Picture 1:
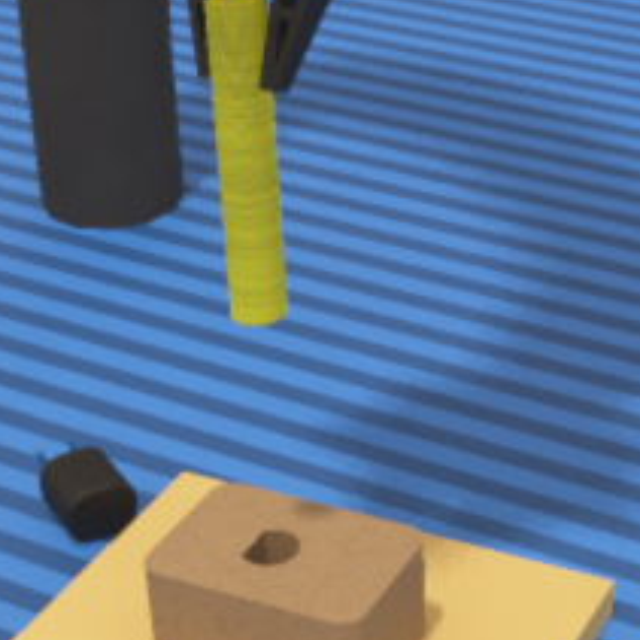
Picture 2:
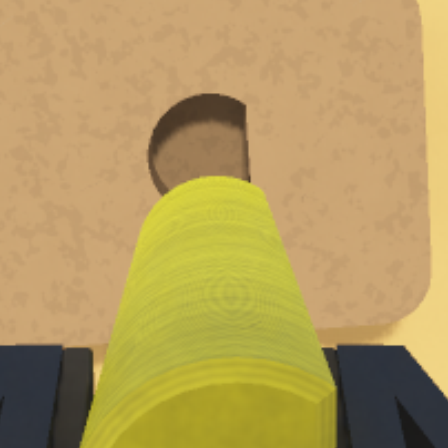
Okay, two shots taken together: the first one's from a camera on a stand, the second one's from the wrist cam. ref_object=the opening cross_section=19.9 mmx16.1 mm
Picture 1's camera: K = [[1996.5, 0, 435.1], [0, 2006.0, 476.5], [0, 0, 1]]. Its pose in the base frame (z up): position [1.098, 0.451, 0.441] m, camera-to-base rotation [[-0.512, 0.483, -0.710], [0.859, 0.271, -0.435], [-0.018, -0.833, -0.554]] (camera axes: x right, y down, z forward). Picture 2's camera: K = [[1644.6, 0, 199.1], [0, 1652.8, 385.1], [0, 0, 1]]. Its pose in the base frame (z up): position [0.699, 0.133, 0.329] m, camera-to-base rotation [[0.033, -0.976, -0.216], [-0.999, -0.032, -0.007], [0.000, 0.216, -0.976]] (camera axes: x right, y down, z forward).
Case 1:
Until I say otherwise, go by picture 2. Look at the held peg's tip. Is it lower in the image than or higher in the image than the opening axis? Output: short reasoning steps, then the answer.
Tip at [216, 255], opening at [210, 157]
Gap along the axis ≈ 83.6 mm
Pushed straight in, it lands at [211, 182]
Its miss has a component of 25.3 px down in the image
Scale that way ≈ 6.33 px/mm
Offset = 25.3 / 6.33 = 4.0 mm
Final answer: Lower
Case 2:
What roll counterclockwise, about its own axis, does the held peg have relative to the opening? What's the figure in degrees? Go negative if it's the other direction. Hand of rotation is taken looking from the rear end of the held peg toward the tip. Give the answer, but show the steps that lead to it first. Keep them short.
Across its tip, its midline runs from [163, 255] to [269, 255]
Matched to the opening, that would run from [163, 259] to [269, 251]
So it's rolled about 4° clockwise
Final answer: -4
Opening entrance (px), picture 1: [269, 547]
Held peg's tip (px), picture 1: [258, 314]
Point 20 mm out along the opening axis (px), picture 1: [265, 495]
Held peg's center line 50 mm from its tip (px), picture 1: [247, 161]
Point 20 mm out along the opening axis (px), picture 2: [210, 168]
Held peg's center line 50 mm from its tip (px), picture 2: [222, 342]
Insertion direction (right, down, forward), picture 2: [0.00, -0.22, 0.98]
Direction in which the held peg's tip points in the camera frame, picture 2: [0.00, -0.22, 0.98]
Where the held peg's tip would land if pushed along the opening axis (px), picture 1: [275, 540]
